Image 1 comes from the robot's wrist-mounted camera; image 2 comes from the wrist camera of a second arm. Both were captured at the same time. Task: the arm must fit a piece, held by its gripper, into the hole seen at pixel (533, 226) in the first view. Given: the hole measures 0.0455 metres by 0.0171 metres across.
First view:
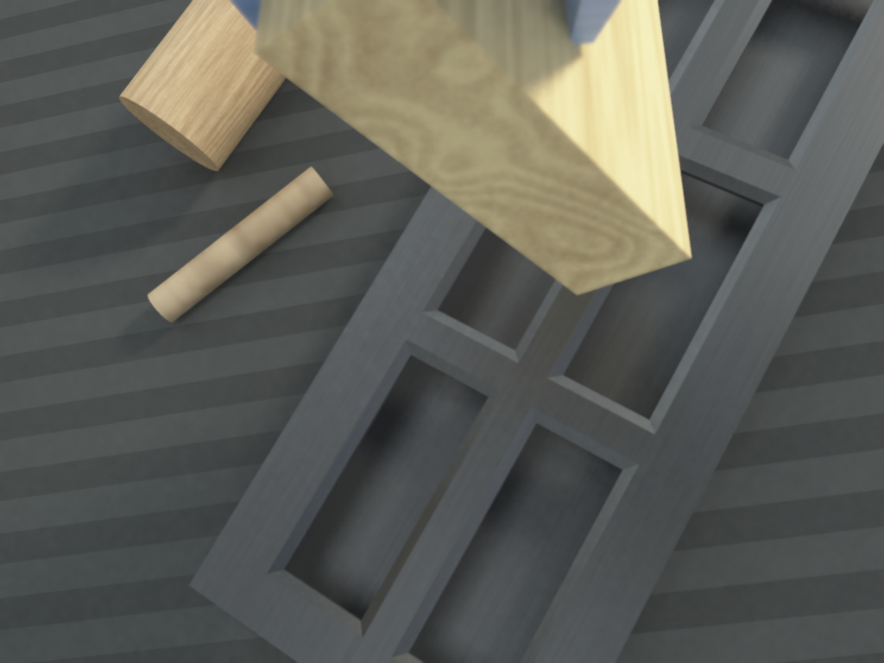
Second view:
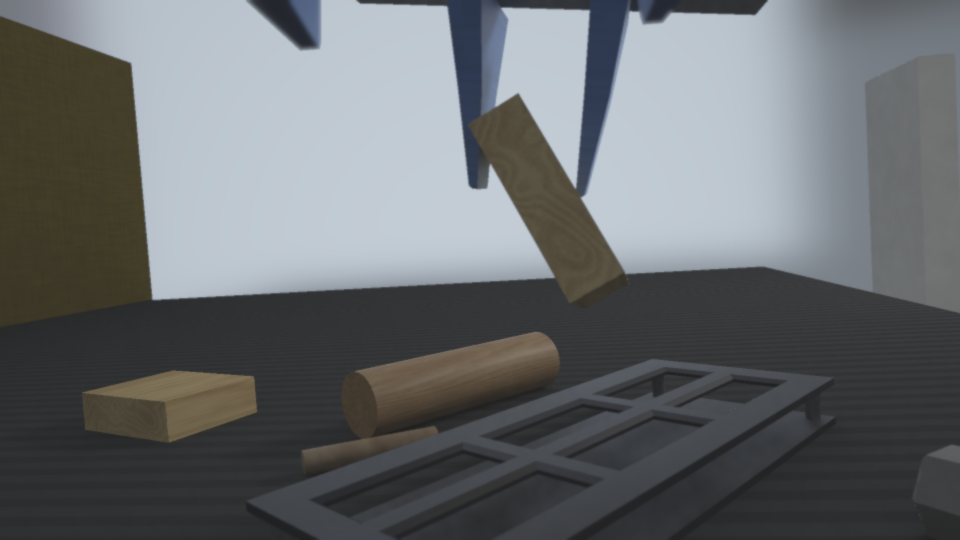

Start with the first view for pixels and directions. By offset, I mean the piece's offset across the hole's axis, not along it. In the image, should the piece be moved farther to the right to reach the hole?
No
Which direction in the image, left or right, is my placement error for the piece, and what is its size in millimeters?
Right, 15.0 mm
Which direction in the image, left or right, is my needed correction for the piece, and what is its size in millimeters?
Left, 15.0 mm
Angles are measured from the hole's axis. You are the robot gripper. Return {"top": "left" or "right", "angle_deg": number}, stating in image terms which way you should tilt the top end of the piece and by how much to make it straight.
{"top": "right", "angle_deg": 27}
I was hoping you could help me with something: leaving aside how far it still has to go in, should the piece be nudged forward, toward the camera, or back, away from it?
back
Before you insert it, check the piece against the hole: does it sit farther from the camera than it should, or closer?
Closer
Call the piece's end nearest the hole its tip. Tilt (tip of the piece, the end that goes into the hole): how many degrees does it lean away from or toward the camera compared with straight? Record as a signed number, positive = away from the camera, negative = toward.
-10°
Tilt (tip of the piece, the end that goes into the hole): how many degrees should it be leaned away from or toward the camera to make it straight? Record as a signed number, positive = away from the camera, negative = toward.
10°
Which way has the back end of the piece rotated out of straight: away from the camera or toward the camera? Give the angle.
Away from the camera, 10°
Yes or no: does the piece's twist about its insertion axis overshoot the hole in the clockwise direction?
No
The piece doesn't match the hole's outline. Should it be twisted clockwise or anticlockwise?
clockwise
